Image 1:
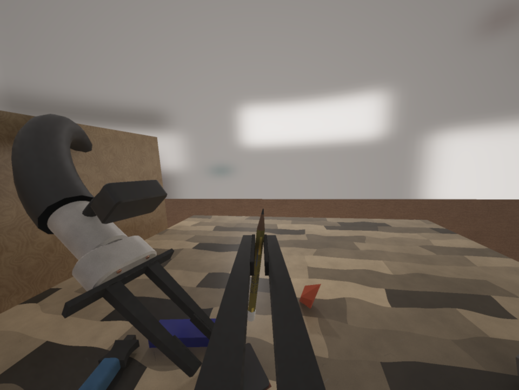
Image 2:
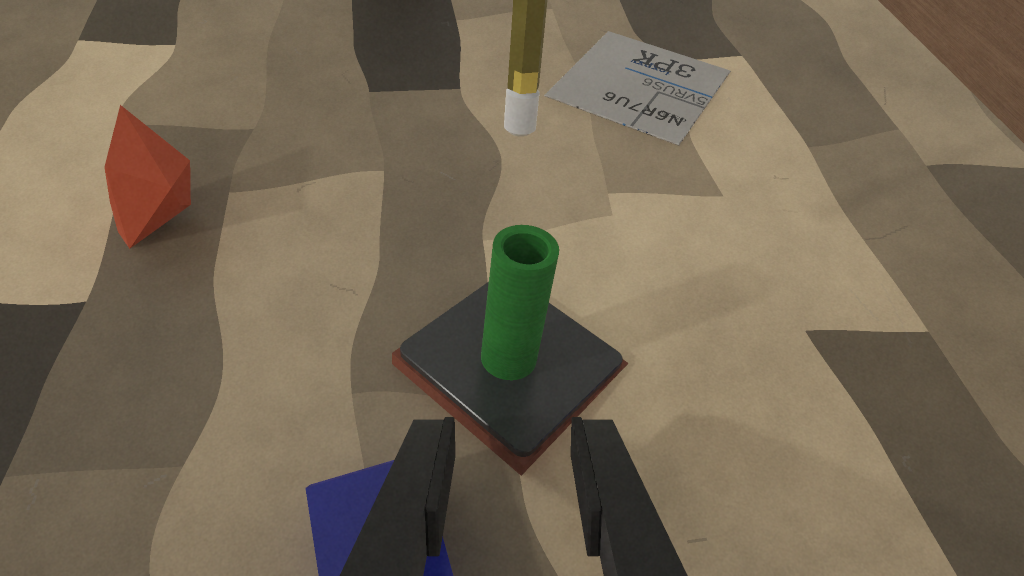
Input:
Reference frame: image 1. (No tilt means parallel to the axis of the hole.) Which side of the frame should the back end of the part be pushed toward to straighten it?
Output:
Left
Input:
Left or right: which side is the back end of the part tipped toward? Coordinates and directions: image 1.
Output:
Right
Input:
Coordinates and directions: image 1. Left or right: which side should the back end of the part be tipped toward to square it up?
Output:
Left
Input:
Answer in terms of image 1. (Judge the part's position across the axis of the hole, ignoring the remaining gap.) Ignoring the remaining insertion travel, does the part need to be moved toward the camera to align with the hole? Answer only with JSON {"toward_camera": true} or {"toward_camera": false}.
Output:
{"toward_camera": false}
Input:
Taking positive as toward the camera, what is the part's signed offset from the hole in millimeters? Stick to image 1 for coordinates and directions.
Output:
+2.5 mm
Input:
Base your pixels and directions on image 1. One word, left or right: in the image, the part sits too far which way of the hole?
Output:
right
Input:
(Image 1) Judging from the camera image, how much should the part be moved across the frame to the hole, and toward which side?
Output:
14.2 mm toward the left
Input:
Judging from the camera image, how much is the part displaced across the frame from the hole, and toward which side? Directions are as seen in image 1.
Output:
14.2 mm toward the right
